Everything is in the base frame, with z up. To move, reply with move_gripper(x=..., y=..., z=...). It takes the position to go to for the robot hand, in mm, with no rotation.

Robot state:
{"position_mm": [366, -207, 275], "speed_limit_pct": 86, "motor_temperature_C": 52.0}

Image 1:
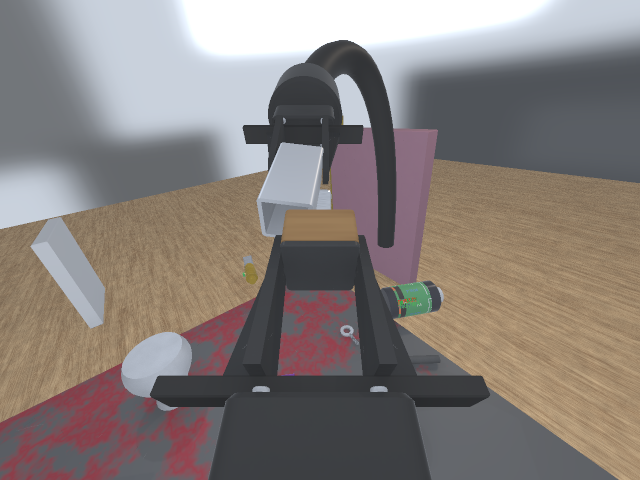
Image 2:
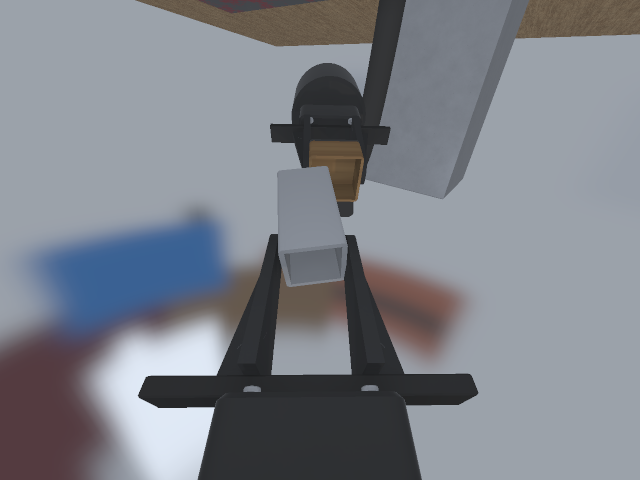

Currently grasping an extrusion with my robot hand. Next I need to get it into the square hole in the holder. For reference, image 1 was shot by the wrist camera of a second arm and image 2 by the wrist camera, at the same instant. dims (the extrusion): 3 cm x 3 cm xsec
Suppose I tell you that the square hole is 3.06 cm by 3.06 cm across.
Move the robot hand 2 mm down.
move_gripper(x=366, y=-207, z=273)
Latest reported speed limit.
86%
